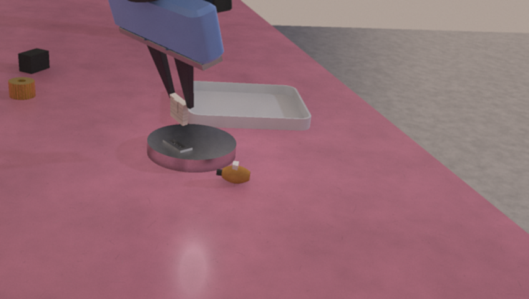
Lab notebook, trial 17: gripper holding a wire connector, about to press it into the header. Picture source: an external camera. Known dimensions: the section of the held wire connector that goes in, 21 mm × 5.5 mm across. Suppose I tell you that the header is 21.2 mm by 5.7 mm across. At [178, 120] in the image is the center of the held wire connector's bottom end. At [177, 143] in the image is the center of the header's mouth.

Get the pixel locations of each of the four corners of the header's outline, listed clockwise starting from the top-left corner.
[168, 140], [173, 139], [186, 147], [181, 148]
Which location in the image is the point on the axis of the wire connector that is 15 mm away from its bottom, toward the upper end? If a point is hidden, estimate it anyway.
[179, 106]
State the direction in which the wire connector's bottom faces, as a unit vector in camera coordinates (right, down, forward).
[-0.10, 0.80, 0.60]
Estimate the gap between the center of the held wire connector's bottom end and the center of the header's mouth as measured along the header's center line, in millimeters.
23 mm
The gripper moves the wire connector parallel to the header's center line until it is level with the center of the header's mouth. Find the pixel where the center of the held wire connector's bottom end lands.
[177, 141]
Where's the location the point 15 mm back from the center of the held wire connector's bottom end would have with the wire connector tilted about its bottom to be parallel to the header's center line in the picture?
[179, 105]
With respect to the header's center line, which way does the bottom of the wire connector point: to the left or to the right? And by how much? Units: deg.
right, 1°
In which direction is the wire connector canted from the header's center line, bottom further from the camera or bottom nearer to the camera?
further
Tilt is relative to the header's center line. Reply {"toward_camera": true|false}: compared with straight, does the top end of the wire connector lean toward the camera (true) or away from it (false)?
{"toward_camera": true}
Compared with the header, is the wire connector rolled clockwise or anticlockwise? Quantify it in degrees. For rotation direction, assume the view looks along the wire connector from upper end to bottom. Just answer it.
0°
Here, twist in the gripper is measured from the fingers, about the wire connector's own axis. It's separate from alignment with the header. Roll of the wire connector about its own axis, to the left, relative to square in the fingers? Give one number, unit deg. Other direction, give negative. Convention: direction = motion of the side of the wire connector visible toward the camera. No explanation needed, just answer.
+1
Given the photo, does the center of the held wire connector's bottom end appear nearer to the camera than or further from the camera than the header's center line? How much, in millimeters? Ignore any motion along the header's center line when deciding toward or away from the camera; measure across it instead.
Hard to tell from this view: somewhere between 3 mm nearer and 7 mm further. I'd look again from closer, or from another side.
